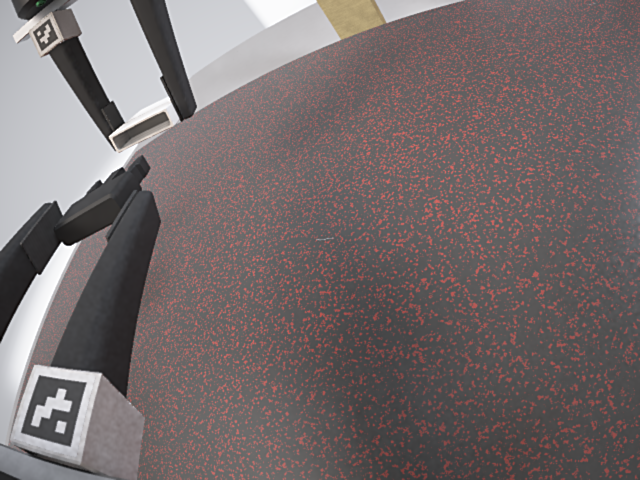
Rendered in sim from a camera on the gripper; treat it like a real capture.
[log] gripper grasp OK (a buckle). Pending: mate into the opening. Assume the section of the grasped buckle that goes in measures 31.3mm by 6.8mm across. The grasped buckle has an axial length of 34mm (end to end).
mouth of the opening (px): (140, 131)
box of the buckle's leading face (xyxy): [95, 154, 151, 194]
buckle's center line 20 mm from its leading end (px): (102, 201)
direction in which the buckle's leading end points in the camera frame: [-0.11, -0.62, 0.77]
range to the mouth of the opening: 16.6 cm
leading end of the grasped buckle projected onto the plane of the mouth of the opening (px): (142, 149)
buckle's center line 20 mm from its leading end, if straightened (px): (103, 199)
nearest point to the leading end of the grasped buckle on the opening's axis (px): (117, 154)
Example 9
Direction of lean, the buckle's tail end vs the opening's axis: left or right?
left
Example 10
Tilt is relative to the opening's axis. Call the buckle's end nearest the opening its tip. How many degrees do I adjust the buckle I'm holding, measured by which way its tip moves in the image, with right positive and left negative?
-2°
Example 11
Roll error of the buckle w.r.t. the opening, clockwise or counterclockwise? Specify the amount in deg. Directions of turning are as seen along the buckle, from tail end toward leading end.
3° counterclockwise
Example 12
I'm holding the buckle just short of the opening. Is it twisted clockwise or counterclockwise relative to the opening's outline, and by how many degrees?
Counterclockwise, 3 degrees.
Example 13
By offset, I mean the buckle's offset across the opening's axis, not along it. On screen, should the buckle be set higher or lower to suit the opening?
higher
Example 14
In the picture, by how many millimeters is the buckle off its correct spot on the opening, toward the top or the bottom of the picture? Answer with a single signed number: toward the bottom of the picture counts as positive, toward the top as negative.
+9.6 mm
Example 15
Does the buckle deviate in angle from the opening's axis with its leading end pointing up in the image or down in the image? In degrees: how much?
1° up
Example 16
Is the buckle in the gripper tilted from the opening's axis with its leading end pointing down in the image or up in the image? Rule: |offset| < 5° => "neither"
neither
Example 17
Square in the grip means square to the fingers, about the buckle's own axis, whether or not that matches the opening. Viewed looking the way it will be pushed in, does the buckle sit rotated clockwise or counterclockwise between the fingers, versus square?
counterclockwise
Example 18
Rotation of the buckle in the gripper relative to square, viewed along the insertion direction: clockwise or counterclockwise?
Counterclockwise
